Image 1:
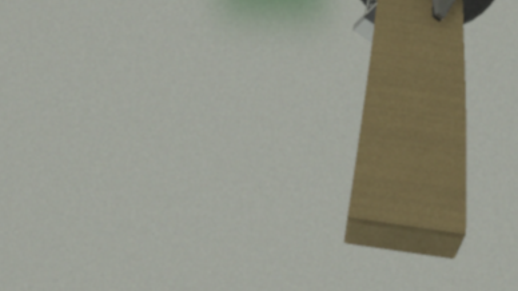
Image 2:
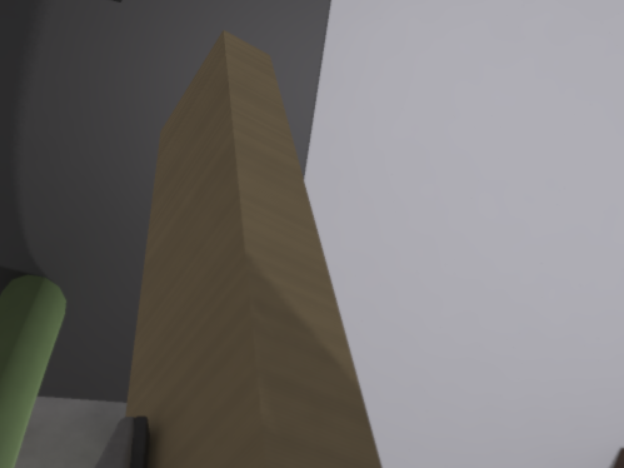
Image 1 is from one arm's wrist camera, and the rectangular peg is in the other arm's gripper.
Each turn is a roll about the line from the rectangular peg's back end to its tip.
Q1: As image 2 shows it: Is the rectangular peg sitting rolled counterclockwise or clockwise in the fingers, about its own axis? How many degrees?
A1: clockwise, 32°

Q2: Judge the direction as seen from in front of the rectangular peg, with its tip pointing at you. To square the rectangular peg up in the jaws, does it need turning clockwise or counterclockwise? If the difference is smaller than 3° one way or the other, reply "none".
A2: clockwise

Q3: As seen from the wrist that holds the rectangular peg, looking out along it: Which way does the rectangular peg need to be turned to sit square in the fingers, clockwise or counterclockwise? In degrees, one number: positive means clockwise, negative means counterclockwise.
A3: -32

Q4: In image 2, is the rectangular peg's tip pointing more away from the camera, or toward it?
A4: away
